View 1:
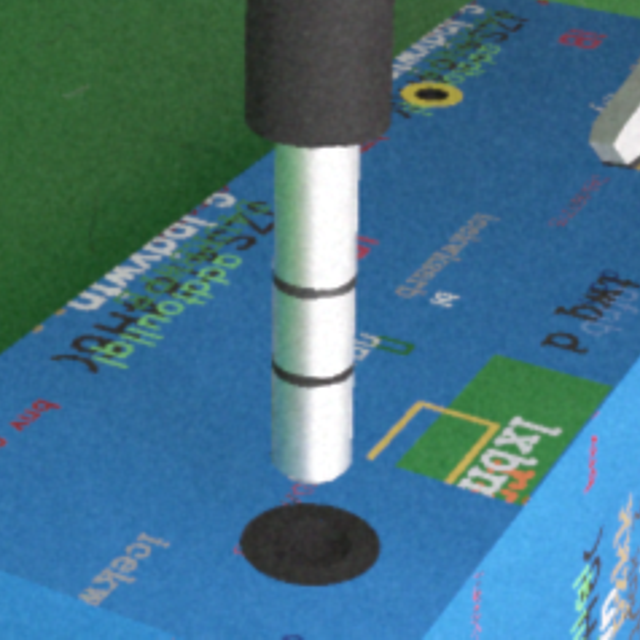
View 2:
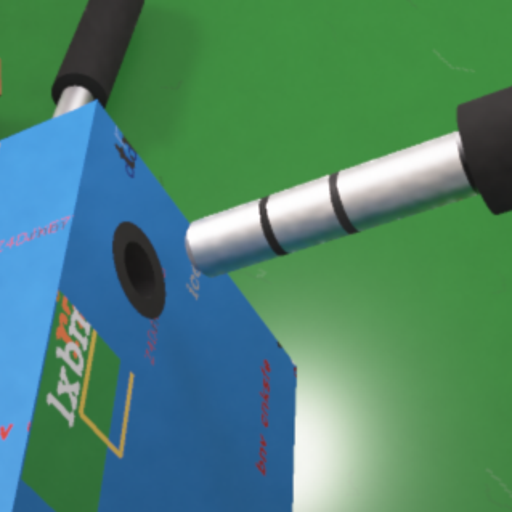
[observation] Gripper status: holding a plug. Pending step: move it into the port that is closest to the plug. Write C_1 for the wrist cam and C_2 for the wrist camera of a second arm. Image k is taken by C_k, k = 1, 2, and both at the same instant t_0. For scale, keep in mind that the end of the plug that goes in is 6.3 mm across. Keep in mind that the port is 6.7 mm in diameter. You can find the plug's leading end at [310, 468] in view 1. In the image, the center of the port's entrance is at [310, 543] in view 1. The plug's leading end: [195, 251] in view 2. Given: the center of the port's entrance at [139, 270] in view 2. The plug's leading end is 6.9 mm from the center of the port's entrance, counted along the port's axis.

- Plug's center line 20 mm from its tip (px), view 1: [315, 239]
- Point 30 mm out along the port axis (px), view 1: [316, 202]
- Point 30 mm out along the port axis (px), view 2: [406, 183]
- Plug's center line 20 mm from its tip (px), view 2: [375, 193]
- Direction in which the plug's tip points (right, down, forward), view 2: [-0.79, 0.28, 0.54]
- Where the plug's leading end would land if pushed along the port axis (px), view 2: [139, 270]
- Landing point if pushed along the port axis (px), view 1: [309, 543]
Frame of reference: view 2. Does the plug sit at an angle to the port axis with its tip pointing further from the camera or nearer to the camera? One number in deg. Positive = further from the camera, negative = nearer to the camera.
0.0
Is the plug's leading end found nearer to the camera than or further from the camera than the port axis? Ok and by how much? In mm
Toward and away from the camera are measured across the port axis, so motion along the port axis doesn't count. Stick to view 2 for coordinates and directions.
0.1 mm further
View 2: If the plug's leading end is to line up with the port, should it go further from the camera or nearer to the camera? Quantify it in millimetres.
0.1 mm nearer
